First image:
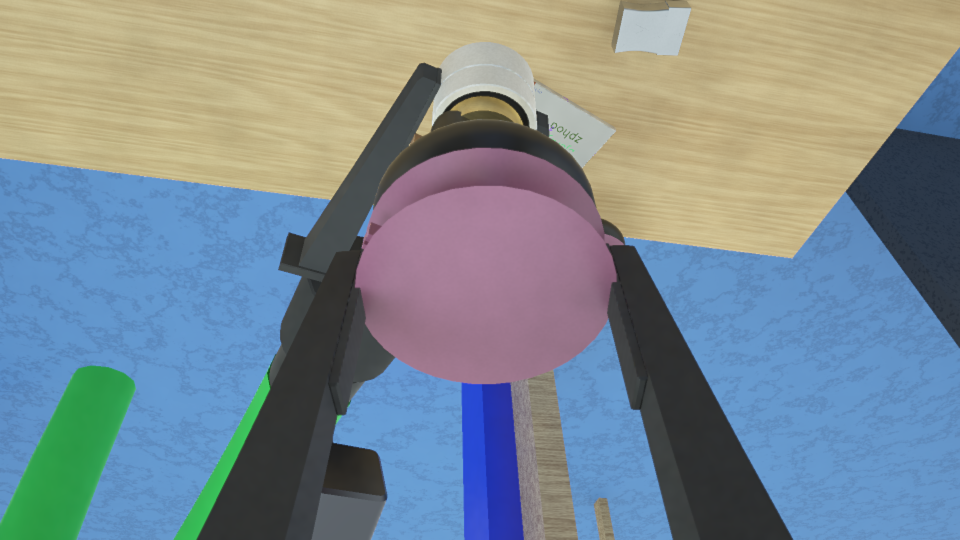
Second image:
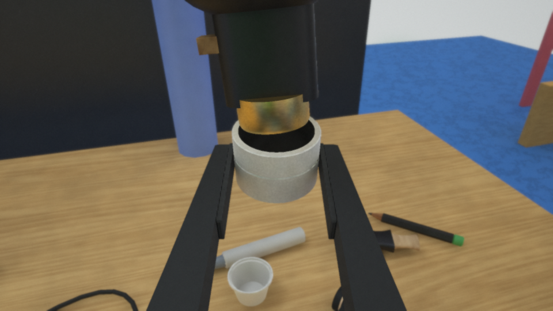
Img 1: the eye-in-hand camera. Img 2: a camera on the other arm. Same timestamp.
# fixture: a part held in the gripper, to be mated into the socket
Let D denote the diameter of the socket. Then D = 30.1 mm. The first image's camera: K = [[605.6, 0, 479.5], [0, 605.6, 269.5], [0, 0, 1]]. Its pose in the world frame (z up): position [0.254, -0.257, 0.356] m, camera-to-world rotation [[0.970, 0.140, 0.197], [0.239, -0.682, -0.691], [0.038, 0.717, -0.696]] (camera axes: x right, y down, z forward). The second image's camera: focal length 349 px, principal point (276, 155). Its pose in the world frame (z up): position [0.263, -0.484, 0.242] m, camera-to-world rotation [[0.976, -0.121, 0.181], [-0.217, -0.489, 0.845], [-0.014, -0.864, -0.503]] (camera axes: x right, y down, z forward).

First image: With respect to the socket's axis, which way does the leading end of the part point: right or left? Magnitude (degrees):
left, 0.7 deg

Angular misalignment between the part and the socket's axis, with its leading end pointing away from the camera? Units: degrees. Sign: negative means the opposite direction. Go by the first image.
14.1

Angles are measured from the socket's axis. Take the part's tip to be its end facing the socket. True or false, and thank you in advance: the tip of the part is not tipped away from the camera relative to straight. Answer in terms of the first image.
False
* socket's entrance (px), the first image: (484, 129)
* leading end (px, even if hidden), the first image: (482, 134)
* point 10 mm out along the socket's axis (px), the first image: (484, 149)
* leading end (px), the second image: (274, 122)
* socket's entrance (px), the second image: (276, 129)
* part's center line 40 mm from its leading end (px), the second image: (262, 10)
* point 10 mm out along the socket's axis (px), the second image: (276, 107)
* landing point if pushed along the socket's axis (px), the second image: (274, 129)
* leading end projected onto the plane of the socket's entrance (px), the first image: (482, 127)
